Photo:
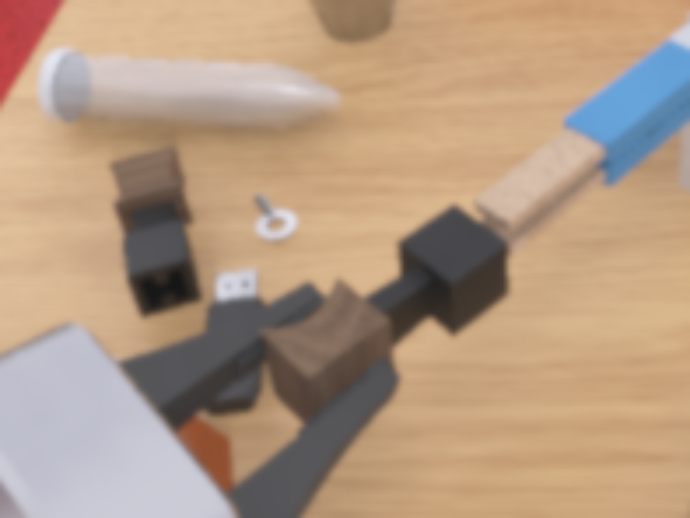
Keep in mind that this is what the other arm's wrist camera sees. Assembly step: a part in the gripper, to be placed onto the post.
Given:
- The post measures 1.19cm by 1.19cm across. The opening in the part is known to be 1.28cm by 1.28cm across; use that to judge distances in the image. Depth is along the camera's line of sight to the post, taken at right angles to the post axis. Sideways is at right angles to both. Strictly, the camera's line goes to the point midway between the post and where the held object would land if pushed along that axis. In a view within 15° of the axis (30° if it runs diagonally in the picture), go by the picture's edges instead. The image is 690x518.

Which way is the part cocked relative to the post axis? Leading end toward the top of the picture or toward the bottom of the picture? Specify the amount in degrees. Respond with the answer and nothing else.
3 degrees down
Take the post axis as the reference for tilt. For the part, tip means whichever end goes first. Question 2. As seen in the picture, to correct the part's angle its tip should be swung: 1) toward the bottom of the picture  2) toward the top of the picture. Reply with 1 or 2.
2
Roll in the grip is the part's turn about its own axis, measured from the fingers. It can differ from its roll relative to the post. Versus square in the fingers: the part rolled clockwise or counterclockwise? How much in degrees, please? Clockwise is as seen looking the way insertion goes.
18 degrees counterclockwise
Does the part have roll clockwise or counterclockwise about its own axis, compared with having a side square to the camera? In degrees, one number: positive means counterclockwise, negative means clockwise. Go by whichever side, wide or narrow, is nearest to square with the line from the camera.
+36
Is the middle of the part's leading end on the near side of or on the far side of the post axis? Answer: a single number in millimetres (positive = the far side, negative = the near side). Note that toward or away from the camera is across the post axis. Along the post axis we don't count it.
-2
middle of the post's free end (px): (492, 228)
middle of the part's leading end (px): (481, 248)
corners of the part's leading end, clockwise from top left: (452, 200), (508, 241), (510, 296), (456, 255)
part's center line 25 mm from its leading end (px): (402, 306)
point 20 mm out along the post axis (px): (434, 275)
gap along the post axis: 7 mm
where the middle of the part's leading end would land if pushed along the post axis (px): (500, 233)
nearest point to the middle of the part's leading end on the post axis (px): (473, 243)
